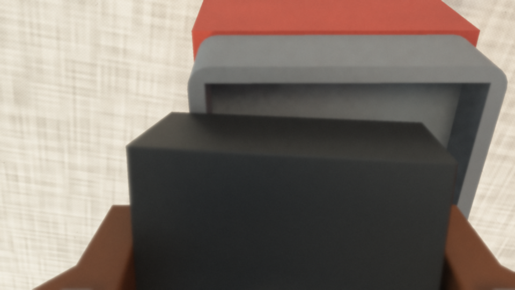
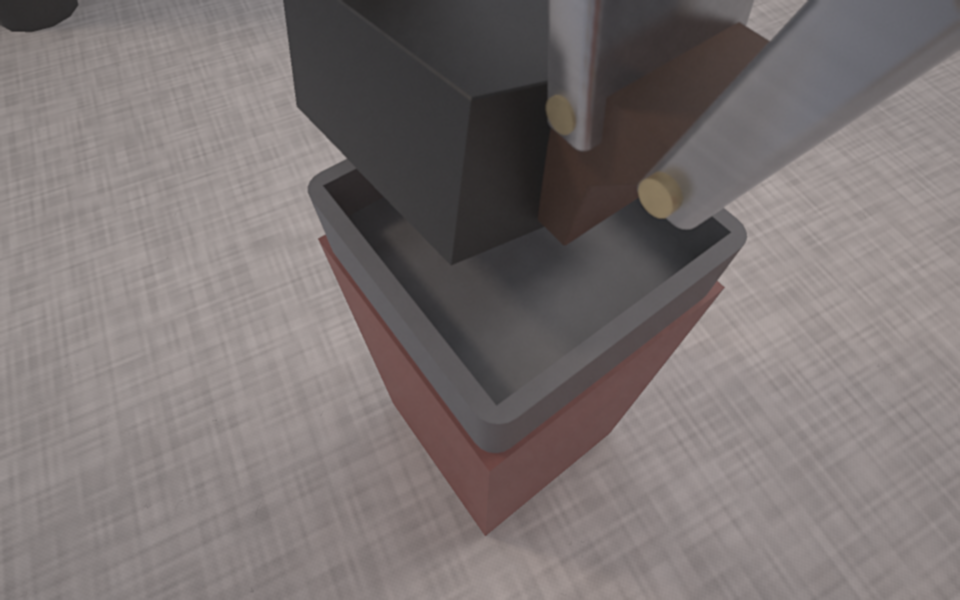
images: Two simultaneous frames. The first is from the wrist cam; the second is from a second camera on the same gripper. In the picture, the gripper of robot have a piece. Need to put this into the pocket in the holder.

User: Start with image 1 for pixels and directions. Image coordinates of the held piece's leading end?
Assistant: [288, 229]
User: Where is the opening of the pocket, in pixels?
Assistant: [335, 197]
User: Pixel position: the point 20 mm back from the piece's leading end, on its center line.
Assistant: [282, 277]
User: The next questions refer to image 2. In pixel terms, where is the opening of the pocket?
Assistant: [522, 208]
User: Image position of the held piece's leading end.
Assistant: [481, 143]
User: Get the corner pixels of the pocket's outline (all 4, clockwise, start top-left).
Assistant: [322, 185], [540, 73], [731, 232], [496, 405]
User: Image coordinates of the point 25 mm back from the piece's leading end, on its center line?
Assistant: [501, 7]
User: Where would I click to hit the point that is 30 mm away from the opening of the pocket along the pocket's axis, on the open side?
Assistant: [535, 87]
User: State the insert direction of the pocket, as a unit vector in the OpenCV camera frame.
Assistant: [-0.01, 0.49, 0.87]
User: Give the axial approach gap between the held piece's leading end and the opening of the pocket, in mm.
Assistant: 10 mm
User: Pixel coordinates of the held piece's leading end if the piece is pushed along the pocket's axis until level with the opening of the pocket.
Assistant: [481, 177]
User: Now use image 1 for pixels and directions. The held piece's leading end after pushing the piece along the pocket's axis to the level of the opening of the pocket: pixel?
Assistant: [286, 202]
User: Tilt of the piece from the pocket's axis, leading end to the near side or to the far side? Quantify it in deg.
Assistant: Far side, 16°
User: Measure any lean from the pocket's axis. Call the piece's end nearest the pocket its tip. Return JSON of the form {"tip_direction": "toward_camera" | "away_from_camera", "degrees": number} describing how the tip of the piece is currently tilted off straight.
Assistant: {"tip_direction": "away_from_camera", "degrees": 16}
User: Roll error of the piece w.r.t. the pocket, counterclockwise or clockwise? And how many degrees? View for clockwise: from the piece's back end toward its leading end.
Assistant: 0°
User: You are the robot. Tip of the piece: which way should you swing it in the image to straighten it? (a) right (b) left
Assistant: b
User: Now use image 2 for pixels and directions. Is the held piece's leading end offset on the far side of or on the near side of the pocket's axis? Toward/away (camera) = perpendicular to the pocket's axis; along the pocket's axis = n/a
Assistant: Far side
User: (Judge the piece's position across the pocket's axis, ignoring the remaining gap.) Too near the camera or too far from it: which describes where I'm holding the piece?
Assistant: Too far from it.
